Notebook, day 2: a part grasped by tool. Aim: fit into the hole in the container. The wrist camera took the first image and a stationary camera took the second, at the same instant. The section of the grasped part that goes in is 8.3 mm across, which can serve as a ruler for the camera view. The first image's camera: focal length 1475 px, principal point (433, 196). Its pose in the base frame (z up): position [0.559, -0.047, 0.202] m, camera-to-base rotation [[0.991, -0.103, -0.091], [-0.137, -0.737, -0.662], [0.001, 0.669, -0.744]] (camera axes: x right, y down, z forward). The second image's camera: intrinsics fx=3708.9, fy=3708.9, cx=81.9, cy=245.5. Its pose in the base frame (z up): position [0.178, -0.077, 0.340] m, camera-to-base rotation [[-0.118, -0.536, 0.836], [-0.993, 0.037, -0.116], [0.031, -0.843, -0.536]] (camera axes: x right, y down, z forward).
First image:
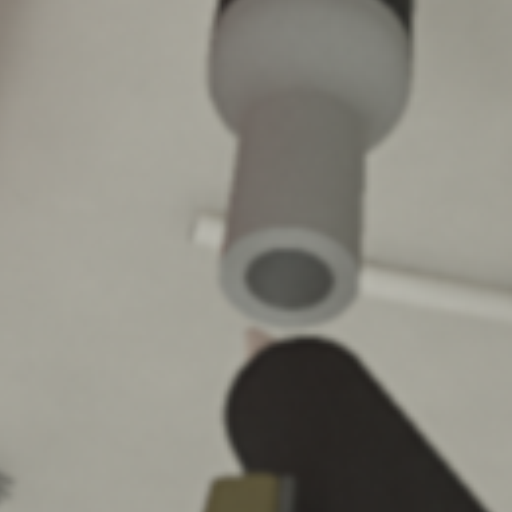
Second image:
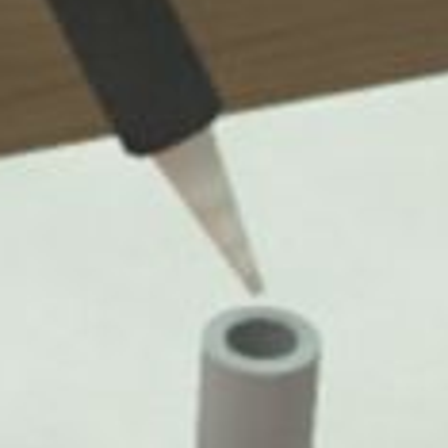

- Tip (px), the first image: (252, 334)
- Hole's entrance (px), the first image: (289, 279)
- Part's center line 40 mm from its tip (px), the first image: (356, 496)
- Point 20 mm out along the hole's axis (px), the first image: (273, 440)
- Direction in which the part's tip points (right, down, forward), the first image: [-0.29, -0.19, 0.94]
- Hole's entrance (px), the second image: (261, 339)
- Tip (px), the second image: (259, 294)
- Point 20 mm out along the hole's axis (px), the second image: (271, 193)
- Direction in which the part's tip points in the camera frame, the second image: [0.45, 0.87, 0.19]
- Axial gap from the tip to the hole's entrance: 8 mm
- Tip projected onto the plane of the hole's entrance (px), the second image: (255, 352)
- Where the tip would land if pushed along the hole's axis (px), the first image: (259, 274)
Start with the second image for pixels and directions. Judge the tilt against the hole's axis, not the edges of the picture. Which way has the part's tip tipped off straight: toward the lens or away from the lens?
Toward the lens, by 18°.
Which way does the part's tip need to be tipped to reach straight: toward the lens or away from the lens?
Away from the lens, by 18°.
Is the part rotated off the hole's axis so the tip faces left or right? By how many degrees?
Right, 30°
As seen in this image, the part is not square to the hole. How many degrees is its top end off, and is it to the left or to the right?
30 degrees, to the left
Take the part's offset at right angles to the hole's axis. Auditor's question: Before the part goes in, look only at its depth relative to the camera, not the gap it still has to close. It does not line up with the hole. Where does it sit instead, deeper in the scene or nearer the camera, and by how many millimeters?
Nearer the camera, 3 mm
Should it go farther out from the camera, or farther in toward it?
Farther out from the camera, 3 mm.
